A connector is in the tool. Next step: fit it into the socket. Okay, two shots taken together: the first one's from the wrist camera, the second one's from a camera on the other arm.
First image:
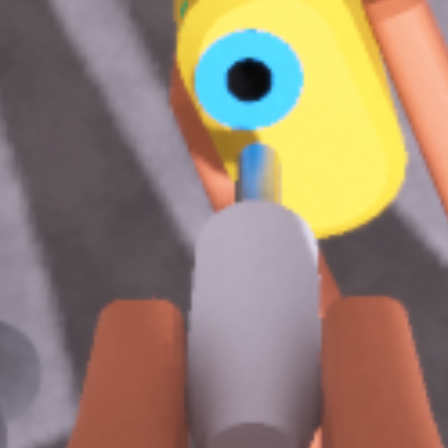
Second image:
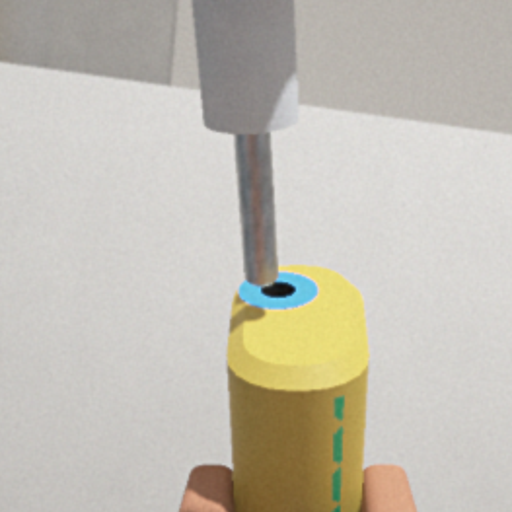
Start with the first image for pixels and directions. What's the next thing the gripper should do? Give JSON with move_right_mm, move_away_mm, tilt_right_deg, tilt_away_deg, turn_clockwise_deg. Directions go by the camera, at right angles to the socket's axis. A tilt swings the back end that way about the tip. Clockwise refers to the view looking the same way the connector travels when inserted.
{"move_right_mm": -0.1, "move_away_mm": -6.1, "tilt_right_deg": 3, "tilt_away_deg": 2, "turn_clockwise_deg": 0}
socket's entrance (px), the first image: (249, 80)
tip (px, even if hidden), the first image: (258, 160)
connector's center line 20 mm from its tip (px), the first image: (256, 266)
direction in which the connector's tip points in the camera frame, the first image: [0.01, -0.52, 0.86]
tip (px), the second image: (261, 281)
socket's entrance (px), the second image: (278, 290)
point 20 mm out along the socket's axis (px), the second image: (275, 124)
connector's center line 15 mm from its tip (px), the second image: (253, 149)
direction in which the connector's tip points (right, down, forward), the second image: [0.04, 0.81, 0.58]
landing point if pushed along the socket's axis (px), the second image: (262, 313)
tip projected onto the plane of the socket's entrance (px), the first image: (256, 140)

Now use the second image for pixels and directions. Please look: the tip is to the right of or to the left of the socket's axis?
left

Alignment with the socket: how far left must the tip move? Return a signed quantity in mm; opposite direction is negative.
-2
